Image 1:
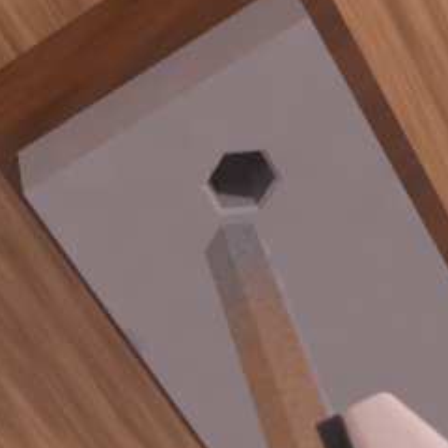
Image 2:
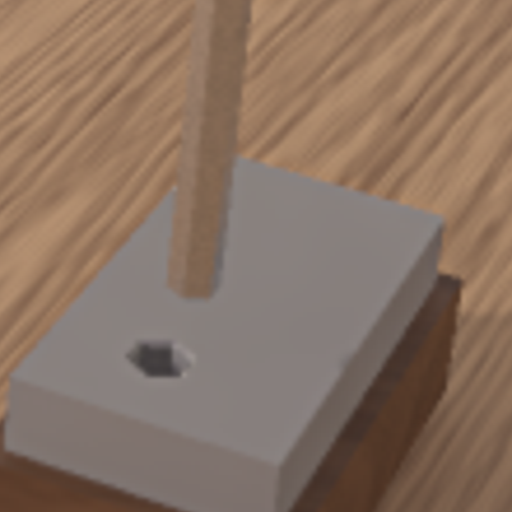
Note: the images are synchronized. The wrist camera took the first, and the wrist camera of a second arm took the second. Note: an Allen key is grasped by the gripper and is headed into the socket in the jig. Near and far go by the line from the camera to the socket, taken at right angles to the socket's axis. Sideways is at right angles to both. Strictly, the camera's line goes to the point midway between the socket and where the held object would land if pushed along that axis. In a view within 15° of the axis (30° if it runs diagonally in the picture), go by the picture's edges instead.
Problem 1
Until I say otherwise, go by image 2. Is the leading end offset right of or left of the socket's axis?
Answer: right

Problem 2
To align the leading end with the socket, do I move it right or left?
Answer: left

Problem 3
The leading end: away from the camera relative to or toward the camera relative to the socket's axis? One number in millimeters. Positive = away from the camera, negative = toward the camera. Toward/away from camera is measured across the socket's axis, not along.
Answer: -0.6

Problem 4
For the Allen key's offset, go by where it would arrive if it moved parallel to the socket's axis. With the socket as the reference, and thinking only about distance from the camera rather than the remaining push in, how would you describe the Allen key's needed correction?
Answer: Further from the camera

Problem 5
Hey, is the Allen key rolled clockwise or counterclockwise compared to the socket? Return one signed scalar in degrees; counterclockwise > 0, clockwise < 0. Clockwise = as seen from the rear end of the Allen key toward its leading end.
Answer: 0
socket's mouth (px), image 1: [241, 182]
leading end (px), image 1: [235, 246]
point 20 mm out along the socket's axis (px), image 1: [285, 294]
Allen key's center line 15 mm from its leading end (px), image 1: [268, 338]
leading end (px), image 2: [193, 288]
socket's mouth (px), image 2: [161, 357]
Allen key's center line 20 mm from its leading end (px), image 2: [212, 112]
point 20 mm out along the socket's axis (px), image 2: [178, 186]
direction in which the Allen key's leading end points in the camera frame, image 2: [-0.08, 0.91, 0.42]
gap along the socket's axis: 9.0 mm
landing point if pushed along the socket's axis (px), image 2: [184, 363]
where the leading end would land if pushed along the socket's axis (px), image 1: [218, 198]
